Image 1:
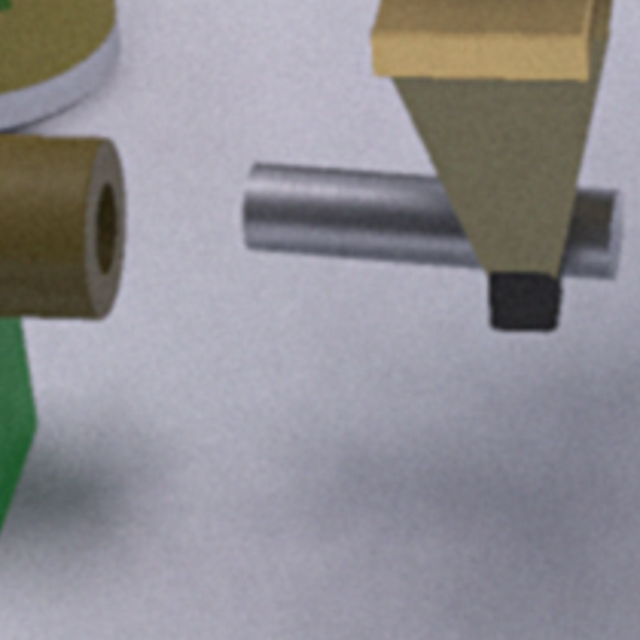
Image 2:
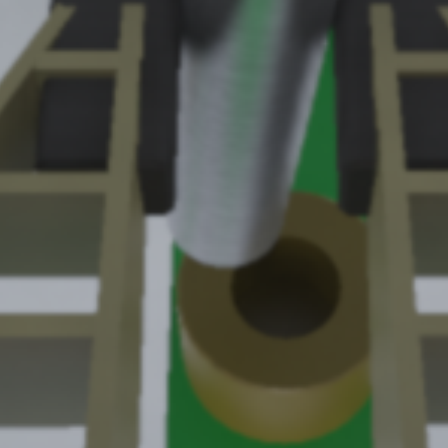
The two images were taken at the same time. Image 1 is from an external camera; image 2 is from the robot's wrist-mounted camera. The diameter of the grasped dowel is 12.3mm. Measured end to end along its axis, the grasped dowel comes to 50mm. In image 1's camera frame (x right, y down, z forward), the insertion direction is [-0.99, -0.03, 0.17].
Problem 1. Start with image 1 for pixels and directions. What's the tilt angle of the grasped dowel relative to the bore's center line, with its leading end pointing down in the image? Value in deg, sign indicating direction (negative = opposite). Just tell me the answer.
-3
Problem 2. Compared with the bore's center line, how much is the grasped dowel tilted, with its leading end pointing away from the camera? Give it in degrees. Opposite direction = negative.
4
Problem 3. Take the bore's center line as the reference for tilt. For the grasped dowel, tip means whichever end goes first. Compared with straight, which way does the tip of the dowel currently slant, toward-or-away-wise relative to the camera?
Away from the camera
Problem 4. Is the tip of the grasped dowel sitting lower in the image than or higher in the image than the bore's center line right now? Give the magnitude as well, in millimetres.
Higher, 3.7 mm
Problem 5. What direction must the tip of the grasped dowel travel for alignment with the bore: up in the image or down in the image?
Down
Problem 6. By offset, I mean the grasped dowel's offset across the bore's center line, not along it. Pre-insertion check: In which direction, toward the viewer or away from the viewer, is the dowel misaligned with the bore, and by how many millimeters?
Away from the viewer, 5.6 mm
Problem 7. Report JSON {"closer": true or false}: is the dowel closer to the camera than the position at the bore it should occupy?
{"closer": false}
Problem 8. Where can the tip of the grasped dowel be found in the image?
x=254, y=206
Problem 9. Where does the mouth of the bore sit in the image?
x=106, y=228
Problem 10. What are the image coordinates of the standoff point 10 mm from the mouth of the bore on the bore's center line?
x=178, y=231
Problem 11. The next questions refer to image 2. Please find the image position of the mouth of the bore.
x=285, y=286
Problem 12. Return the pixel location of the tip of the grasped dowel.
x=224, y=211
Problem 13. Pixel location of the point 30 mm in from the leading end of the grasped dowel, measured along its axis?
x=248, y=62
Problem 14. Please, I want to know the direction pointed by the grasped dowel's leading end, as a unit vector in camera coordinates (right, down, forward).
[-0.10, 0.53, 0.84]
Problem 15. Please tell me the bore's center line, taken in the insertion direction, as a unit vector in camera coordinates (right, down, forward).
[-0.02, 0.53, 0.85]
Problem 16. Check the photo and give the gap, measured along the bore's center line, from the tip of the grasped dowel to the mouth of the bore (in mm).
19.4 mm
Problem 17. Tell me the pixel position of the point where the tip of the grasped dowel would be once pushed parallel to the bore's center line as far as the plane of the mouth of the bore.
x=227, y=284
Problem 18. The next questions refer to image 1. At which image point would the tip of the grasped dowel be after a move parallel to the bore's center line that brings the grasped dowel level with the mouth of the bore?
x=116, y=202
